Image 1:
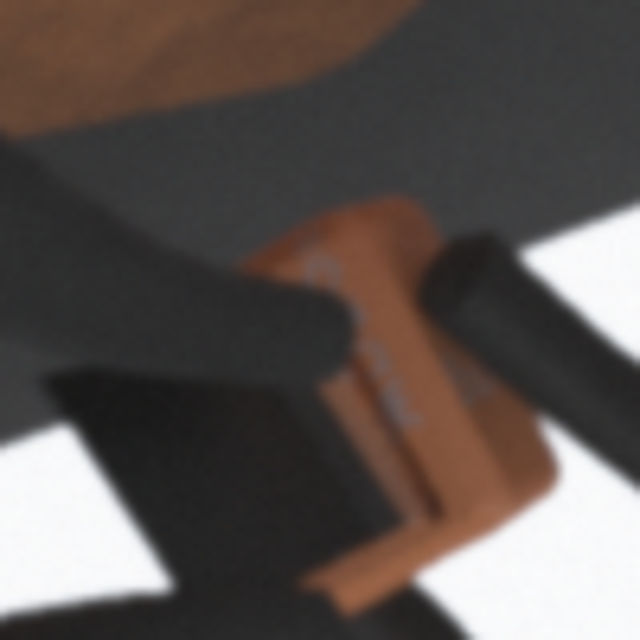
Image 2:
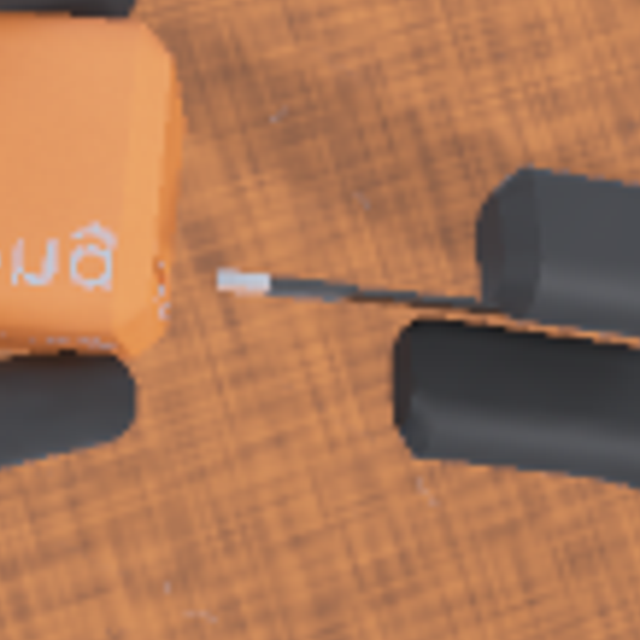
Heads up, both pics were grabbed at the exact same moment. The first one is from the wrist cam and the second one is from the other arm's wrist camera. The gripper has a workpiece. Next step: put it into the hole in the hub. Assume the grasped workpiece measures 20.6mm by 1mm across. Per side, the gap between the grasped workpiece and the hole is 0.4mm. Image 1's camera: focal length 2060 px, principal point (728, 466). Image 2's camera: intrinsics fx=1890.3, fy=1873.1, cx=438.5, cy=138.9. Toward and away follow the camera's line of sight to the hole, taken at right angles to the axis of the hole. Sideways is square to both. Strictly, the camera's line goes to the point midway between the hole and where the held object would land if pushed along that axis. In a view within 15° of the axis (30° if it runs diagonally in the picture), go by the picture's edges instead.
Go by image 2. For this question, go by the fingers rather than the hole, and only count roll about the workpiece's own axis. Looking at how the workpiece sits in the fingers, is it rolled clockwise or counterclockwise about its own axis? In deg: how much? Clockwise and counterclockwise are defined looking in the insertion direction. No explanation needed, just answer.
counterclockwise, 32°
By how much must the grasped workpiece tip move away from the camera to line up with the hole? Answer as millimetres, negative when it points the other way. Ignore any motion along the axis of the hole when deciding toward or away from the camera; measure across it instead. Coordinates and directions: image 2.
0
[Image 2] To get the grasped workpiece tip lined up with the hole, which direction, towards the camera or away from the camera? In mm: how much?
0 mm
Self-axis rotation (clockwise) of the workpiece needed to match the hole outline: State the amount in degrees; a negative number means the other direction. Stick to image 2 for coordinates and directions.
5
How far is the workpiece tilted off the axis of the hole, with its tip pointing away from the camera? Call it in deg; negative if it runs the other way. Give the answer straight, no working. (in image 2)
-1
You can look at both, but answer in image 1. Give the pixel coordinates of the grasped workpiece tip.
(357, 415)
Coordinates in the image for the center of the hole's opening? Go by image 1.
(377, 411)
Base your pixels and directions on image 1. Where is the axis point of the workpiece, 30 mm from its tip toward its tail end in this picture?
(180, 483)
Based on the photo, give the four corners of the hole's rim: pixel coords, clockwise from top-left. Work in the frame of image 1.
(309, 308), (325, 298), (446, 513), (429, 522)
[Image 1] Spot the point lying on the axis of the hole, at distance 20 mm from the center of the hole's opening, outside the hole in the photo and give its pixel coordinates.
(271, 459)
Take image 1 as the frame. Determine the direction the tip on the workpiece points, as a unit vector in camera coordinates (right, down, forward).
[0.25, -0.18, 0.95]
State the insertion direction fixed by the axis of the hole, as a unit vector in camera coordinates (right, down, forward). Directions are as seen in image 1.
[0.26, -0.21, 0.94]
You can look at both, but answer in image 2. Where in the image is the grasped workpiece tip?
(218, 281)
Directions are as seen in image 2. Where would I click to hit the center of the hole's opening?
(161, 271)
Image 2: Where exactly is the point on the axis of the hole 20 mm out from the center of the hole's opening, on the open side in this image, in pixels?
(409, 289)
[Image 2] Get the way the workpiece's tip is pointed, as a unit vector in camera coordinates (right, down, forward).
[-0.99, -0.11, -0.10]
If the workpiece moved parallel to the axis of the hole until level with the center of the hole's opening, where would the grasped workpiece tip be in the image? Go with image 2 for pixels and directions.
(161, 276)
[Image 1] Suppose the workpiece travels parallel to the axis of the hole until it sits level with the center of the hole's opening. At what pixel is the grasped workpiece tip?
(379, 405)
